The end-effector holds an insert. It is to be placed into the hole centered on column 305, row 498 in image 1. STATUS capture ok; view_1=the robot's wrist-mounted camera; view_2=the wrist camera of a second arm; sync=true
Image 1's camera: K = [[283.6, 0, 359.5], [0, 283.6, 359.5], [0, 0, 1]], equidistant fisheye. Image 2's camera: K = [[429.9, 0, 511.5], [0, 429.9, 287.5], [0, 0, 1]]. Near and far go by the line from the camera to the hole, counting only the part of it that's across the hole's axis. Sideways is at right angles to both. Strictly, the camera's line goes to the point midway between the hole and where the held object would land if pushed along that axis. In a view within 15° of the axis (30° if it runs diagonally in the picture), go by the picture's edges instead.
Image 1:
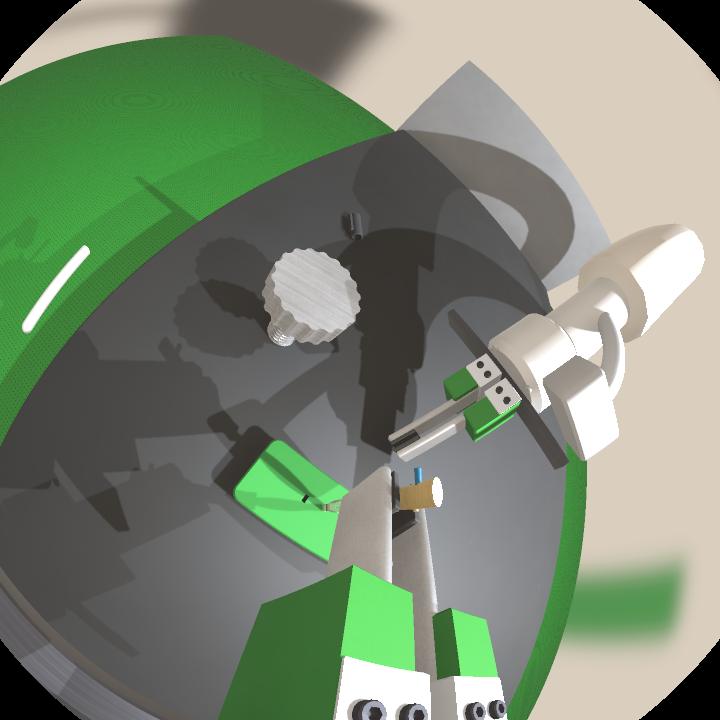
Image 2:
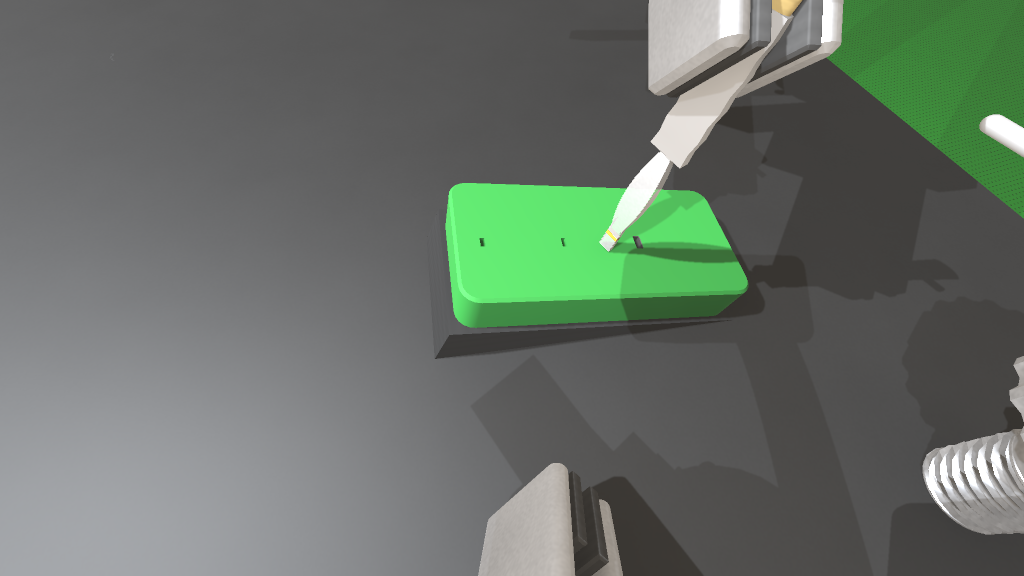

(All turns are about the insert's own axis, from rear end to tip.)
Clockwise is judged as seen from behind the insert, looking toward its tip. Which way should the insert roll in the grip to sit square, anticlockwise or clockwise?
Clockwise
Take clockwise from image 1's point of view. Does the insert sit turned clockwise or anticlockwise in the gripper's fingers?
Anticlockwise
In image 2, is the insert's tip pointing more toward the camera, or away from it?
Away
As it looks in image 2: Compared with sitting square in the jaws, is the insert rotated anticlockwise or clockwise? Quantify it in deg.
Anticlockwise, 30.6°
